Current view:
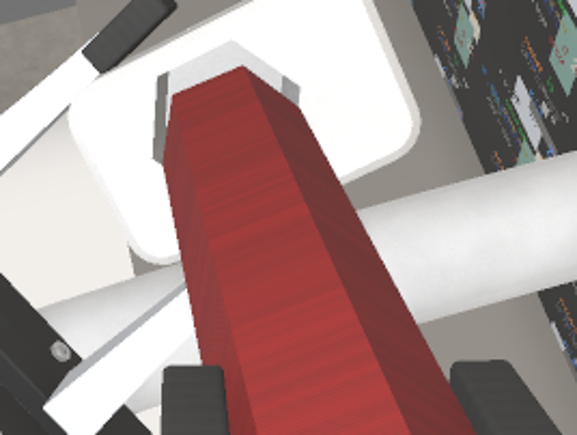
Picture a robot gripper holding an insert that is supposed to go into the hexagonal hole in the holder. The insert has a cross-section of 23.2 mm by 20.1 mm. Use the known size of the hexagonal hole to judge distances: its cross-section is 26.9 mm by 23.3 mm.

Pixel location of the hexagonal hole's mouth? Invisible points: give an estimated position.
(225, 123)
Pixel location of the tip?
(230, 135)
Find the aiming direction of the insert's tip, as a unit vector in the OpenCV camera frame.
[-0.11, -0.52, 0.85]
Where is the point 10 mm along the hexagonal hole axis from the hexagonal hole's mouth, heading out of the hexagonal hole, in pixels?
(225, 131)
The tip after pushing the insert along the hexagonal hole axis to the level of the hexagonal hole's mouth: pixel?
(229, 129)
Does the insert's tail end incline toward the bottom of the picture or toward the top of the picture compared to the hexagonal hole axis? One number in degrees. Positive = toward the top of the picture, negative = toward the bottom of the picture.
-15.5
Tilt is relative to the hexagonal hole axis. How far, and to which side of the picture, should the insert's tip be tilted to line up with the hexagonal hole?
7.7° to the right
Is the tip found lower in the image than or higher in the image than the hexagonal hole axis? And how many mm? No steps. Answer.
1.0 mm lower
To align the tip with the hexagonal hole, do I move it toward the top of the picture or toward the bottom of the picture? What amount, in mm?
1.0 mm up
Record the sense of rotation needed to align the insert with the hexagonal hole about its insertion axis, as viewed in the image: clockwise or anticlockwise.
anticlockwise
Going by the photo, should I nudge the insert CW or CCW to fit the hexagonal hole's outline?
Nudge it 3.7° CCW.
